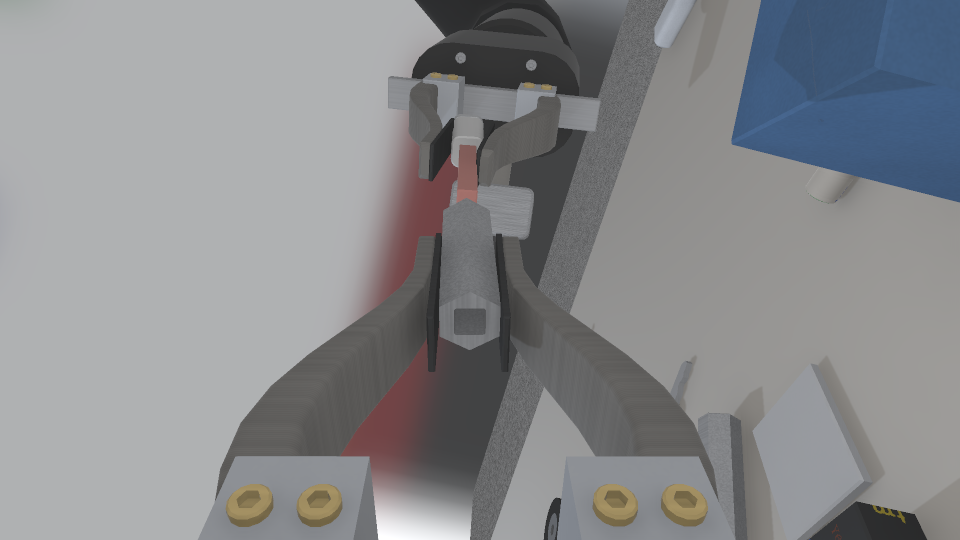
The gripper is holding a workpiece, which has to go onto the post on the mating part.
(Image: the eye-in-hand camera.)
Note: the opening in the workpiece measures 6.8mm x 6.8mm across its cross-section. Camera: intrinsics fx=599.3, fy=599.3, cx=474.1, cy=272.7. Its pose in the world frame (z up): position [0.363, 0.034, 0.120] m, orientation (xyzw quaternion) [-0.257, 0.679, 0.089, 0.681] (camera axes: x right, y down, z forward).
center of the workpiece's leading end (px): [466, 221]
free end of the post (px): [466, 200]
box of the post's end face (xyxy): [457, 191, 476, 208]
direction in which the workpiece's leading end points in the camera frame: [-0.03, -0.50, 0.86]
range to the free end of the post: 18.7 cm
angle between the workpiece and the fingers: 2°
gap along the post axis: 18 mm
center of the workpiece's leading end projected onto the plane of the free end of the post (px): [466, 197]
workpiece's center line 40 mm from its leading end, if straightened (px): [465, 295]
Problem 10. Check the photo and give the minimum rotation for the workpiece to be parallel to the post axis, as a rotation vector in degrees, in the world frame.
[0, 1, 1]
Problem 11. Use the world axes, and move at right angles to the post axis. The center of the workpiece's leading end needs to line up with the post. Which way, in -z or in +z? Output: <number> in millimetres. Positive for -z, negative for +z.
0
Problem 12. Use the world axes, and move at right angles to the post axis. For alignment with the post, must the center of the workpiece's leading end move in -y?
no
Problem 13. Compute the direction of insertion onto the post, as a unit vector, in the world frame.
[1.00, 0.00, 0.07]
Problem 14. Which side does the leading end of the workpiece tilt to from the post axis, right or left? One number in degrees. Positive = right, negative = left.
-1
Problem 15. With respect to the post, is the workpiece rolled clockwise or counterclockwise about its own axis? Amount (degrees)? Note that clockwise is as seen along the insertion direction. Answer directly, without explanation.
counterclockwise, 4°
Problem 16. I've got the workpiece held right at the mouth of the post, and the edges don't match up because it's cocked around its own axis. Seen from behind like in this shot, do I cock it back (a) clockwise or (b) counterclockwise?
a
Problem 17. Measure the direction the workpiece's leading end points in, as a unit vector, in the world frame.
[1.00, -0.01, 0.09]
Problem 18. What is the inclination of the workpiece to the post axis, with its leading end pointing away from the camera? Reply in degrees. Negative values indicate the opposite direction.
-1
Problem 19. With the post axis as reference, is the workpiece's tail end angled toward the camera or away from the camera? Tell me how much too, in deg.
away, 1°
